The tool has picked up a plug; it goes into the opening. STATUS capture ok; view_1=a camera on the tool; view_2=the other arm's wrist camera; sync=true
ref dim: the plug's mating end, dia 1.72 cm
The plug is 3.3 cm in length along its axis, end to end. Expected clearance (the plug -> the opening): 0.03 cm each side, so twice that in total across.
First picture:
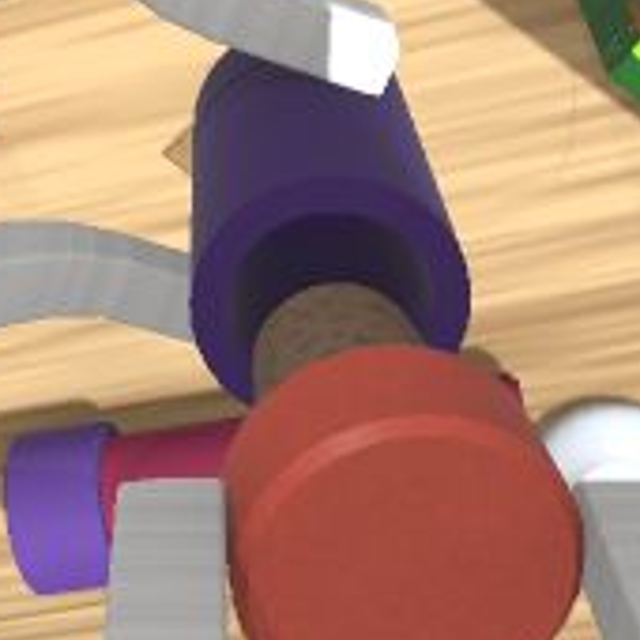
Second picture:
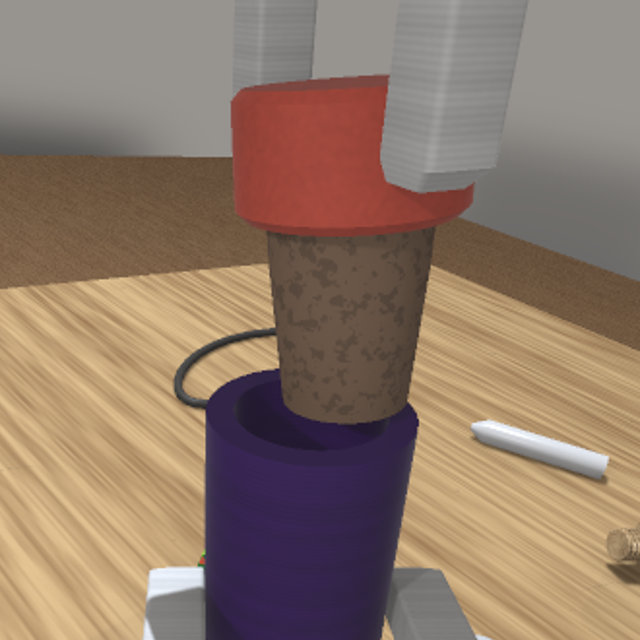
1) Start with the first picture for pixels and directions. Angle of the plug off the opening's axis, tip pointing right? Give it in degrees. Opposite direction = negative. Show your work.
Tip at (334, 359)
30 mm back along its center line: (402, 553)
If it were straight, that would be at (369, 569)
The difference has a component of 35.8 px right
At about 14.61 px/mm, that's 35.8 / 14.61 = 2.5 mm
Its tail end leans asin(2.5 / 30) = 5° that way, so its tip points left
=> -5

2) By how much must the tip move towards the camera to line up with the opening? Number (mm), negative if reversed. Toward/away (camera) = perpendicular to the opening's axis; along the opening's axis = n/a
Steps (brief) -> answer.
The first picture: tip at (334, 359), opening at (330, 307)
The second picture: tip at (344, 397), opening at (310, 411)
Let g be the gap along the axis, d the offset away from the first picture's camera, and s the offset to the right in the first picture
s ≈ -0.3 mm
In the first picture it looks 4.5 mm out along the axis: 0.46 g + 0.89 d = 4.5
In the second picture it looks 2.0 mm out along the axis: 0.89 g + 0.3 d + 0.35 s = 2.0
Solving: g = 0.8 mm, d = 4.6 mm
=> +4.6

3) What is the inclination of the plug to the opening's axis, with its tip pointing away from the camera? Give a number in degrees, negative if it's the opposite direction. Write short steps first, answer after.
If it were straight, the plug would be seen about 29° from end-on
It's seen about 28° from end-on
Its tail end leans 29 - 28 = 1° closer to the camera, so its tip points farther from the camera
=> +1
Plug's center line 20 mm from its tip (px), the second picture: (349, 222)
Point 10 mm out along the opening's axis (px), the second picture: (318, 330)
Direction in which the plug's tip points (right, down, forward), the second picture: [0.07, 0.88, 0.48]
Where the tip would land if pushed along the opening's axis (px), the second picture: (343, 402)
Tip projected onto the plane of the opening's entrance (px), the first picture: (334, 354)
